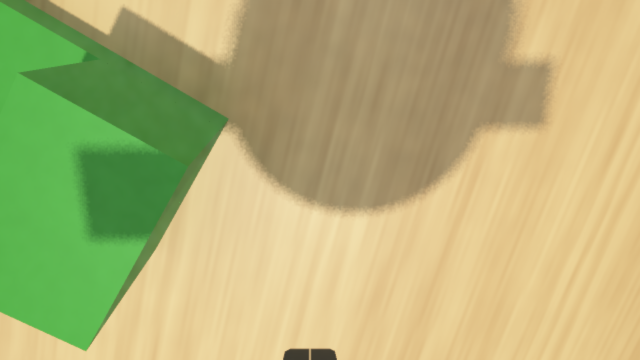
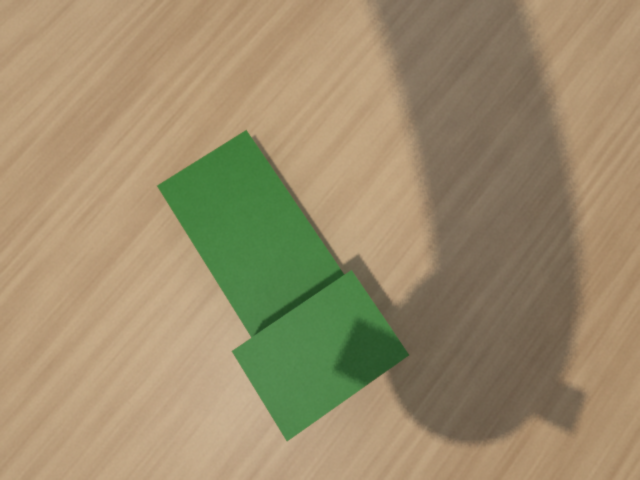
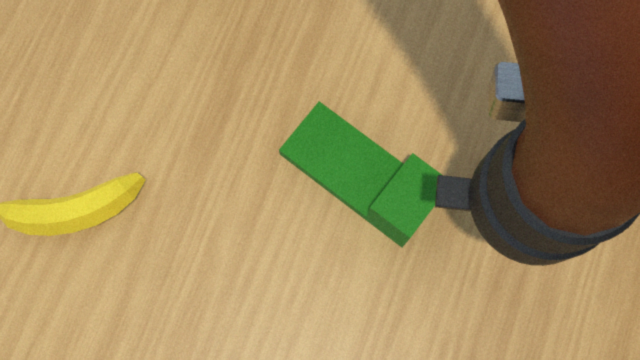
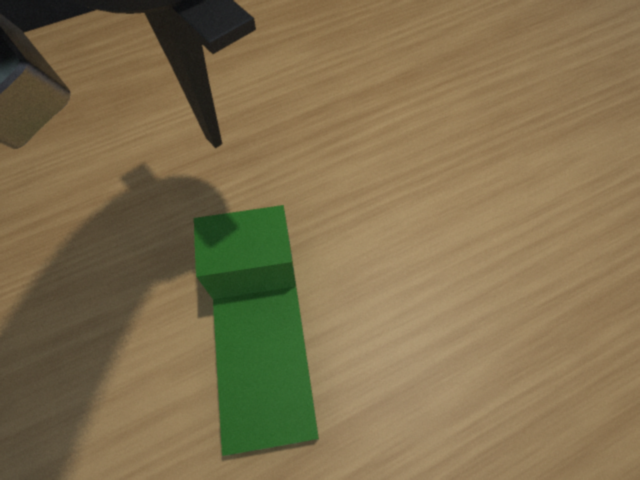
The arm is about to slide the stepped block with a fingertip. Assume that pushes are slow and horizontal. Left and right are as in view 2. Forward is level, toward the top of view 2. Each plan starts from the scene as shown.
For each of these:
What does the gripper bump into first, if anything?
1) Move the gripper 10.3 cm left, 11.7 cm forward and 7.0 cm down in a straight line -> The stepped block
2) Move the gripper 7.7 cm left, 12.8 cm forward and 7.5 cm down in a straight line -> The stepped block
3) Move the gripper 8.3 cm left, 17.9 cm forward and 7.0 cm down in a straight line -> The stepped block
